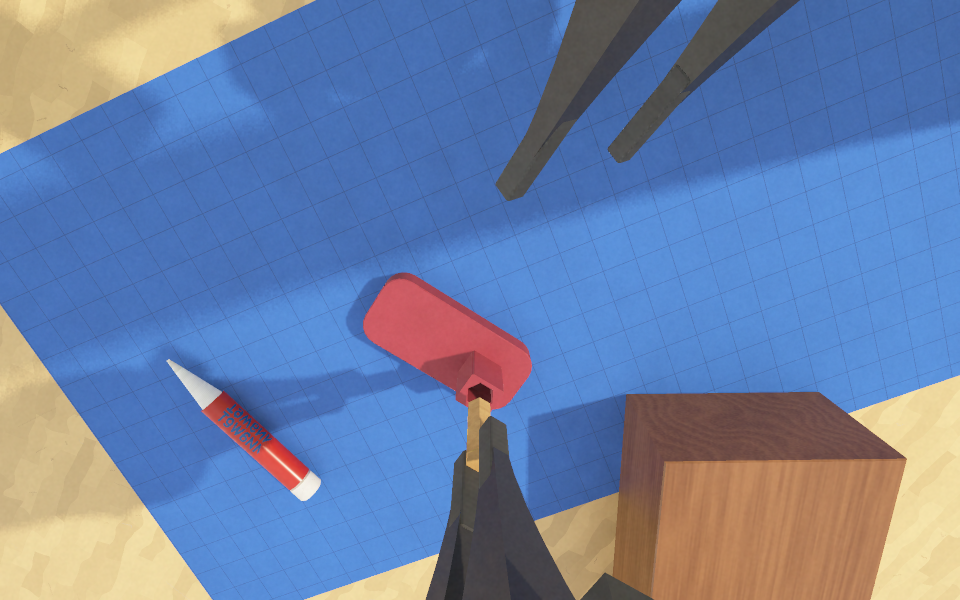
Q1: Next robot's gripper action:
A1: It's lined up and straight, so guide it straight in.
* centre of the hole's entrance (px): (479, 396)
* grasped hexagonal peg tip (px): (478, 408)
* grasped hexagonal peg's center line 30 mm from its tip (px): (478, 451)
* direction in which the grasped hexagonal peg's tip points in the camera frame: [0.00, -0.30, 0.95]
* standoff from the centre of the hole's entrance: 10.4 mm
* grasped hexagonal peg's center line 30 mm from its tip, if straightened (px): (478, 451)
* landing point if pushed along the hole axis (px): (479, 395)
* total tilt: 0°
